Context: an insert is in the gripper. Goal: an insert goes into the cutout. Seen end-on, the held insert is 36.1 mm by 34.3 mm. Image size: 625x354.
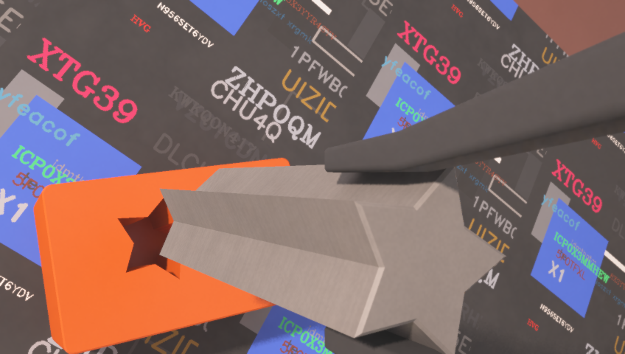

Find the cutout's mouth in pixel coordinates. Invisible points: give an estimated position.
(159, 239)

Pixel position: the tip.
(202, 219)

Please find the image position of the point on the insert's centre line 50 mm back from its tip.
(260, 230)

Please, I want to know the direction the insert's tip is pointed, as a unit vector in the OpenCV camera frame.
[-0.48, 0.00, 0.88]

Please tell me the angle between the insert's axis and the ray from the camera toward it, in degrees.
19°

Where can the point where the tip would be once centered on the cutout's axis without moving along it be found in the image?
(203, 226)

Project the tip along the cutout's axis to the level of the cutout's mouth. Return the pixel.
(158, 233)

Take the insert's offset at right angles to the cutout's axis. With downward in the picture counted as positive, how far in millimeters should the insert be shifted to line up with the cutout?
+2 mm

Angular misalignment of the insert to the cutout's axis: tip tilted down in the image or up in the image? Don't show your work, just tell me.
Up

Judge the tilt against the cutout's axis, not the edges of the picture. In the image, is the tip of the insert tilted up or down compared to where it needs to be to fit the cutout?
up

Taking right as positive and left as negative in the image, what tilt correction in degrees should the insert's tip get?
2°

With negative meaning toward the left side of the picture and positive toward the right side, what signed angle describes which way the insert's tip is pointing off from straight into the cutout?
-2°

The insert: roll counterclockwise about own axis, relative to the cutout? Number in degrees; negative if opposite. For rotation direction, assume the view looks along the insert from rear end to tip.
-7

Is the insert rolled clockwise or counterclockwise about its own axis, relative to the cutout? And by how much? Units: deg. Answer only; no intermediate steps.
Clockwise, 7°
